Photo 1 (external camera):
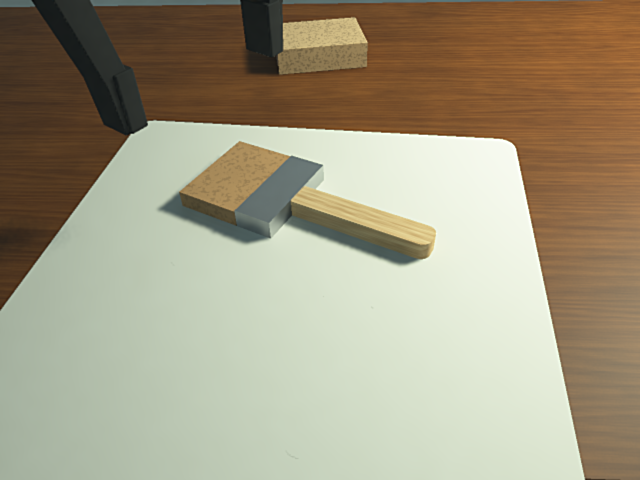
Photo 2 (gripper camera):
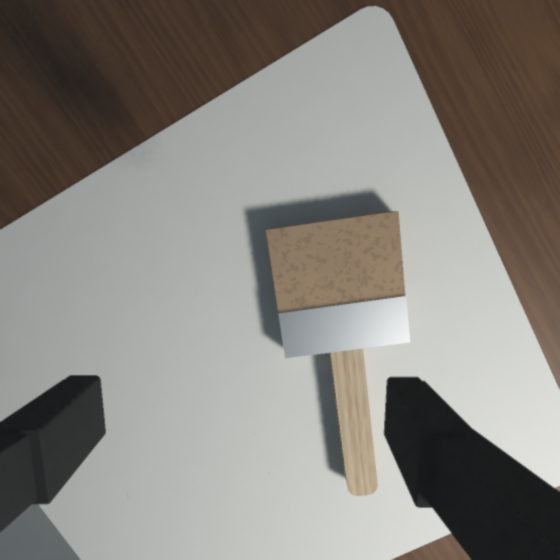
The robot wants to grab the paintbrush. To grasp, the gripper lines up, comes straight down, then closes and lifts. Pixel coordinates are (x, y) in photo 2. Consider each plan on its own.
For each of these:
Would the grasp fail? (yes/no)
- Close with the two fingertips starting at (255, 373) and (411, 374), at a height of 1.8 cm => yes
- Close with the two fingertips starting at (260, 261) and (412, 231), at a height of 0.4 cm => no
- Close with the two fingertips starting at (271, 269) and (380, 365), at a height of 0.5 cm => yes
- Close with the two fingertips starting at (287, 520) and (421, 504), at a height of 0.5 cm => yes
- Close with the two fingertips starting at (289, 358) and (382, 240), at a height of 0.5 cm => yes
